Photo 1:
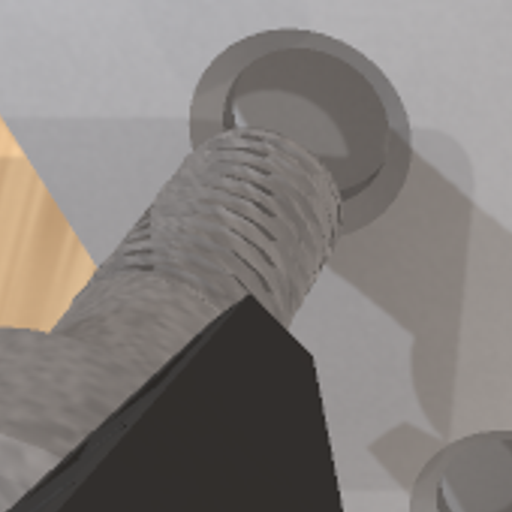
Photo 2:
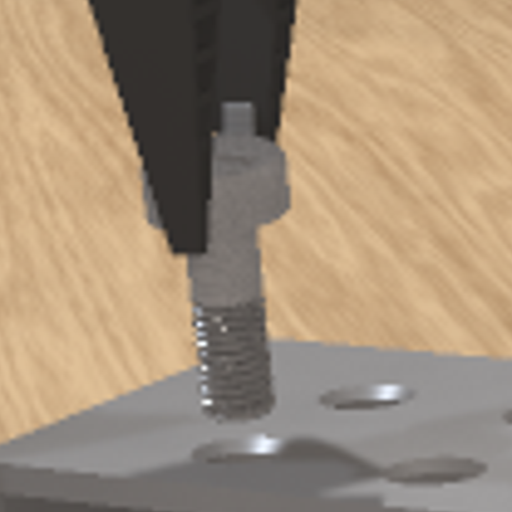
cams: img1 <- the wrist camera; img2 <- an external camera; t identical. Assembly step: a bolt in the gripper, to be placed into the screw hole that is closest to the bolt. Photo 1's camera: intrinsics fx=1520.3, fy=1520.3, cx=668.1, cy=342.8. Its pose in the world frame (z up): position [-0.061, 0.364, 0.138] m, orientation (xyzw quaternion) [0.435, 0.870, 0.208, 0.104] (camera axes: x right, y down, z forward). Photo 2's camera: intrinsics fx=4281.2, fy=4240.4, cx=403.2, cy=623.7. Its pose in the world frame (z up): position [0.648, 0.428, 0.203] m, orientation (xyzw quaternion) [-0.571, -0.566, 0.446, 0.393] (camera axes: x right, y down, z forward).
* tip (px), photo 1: (265, 198)
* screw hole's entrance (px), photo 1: (300, 137)
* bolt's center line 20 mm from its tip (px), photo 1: (159, 356)
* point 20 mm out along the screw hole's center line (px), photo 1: (232, 242)
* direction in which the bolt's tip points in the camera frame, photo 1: [0.10, -0.55, 0.83]
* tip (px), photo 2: (239, 408)
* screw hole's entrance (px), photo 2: (242, 450)
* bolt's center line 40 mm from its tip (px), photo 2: (214, 174)
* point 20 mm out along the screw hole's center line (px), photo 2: (232, 330)
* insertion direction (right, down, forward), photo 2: [0.06, 0.95, 0.29]
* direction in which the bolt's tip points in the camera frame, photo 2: [0.08, 0.89, 0.44]
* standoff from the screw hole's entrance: 7.6 mm
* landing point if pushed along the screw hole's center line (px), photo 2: (242, 454)
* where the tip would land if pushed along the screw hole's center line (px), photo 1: (288, 161)

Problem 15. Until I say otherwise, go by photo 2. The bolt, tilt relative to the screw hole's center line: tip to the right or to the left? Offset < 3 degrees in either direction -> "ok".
ok

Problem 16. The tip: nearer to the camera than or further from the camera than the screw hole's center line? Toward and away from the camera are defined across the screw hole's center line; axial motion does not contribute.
nearer

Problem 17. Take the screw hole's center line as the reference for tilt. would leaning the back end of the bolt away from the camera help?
yes

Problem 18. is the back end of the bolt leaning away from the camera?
no

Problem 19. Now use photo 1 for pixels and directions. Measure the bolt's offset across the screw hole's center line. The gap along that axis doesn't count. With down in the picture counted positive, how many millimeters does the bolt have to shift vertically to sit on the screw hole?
-1.9 mm

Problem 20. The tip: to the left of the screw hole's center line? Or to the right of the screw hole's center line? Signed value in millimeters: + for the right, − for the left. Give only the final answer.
-1.1

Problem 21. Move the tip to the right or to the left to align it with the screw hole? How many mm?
right, 1.1 mm
